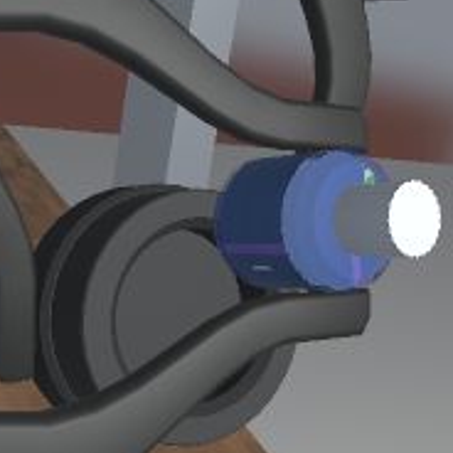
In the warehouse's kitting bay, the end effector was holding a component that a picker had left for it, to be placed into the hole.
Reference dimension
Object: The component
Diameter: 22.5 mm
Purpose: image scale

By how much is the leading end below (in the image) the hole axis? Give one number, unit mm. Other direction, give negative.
-17.2
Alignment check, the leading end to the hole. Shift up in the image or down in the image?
Down
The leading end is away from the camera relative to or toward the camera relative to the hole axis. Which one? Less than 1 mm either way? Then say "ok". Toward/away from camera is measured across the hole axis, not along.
Away
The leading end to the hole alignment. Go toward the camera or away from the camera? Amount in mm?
3.2 mm toward
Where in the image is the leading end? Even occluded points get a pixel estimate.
[260, 222]
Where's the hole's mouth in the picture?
[202, 316]
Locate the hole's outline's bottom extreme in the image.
[197, 406]
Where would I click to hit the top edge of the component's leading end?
[262, 170]
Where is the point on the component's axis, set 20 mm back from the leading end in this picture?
[336, 220]
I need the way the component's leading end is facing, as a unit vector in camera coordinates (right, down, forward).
[-0.69, 0.01, 0.73]
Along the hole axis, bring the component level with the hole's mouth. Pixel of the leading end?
[221, 223]
